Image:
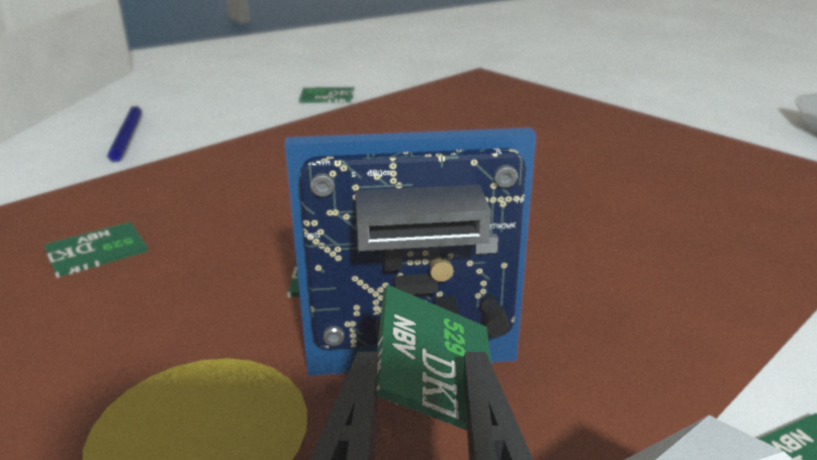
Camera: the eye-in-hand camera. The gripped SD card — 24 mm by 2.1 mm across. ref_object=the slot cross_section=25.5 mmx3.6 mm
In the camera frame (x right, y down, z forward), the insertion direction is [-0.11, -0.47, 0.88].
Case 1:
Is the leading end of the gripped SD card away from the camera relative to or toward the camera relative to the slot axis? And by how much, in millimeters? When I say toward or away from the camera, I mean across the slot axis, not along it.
9.2 mm away
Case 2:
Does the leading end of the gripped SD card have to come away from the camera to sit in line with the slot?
no
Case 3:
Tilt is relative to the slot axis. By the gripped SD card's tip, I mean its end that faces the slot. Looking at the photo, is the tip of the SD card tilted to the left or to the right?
To the right.
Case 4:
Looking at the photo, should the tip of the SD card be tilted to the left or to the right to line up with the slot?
To the left.
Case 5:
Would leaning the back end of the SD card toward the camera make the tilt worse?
Yes
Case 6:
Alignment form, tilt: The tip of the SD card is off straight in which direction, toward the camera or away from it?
The tip is off straight by 2° away from the camera.
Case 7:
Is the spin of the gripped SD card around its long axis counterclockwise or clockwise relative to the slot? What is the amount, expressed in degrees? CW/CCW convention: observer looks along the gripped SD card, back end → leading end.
27 degrees clockwise
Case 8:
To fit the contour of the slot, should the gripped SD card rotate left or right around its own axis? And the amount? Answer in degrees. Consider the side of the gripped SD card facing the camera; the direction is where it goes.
27 degrees left
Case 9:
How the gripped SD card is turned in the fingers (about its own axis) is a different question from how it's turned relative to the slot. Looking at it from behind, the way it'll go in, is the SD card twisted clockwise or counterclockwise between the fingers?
clockwise
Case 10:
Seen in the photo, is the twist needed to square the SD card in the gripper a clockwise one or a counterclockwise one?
It's a counterclockwise twist.
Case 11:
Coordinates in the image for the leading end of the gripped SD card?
(435, 309)
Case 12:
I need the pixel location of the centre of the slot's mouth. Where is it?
(424, 230)
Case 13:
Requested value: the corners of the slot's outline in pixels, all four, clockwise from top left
(369, 226), (479, 220), (478, 234), (369, 240)
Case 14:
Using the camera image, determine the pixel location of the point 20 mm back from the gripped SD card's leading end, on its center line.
(437, 370)
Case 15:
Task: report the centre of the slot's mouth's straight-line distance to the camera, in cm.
15.9 cm
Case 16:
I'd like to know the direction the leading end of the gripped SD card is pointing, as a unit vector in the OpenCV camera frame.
[0.00, -0.45, 0.89]
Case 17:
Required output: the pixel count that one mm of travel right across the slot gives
4.3
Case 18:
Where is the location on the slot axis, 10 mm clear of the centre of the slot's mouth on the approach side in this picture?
(429, 253)
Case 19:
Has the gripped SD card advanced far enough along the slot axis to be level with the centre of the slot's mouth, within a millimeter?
no
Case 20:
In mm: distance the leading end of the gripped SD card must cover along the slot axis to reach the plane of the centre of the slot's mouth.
17.9 mm
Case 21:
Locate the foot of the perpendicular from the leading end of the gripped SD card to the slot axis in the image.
(434, 272)
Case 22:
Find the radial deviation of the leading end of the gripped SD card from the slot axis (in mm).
9.3
